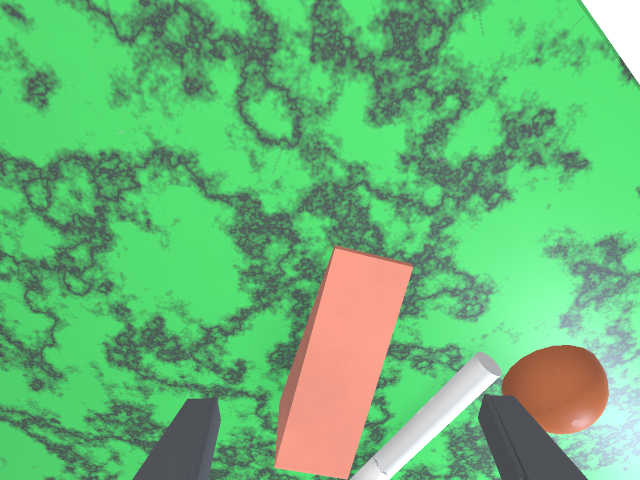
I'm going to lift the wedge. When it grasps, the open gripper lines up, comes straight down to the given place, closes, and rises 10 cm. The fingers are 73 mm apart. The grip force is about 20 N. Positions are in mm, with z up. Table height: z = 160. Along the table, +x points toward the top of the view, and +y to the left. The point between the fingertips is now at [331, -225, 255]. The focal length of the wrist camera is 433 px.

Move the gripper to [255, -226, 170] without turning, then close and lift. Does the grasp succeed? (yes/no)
yes

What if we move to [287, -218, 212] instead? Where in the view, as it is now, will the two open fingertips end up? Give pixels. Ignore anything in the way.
[235, 392] and [410, 390]

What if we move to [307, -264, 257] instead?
[357, 464] and [596, 461]

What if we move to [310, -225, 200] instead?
[250, 331] and [426, 330]
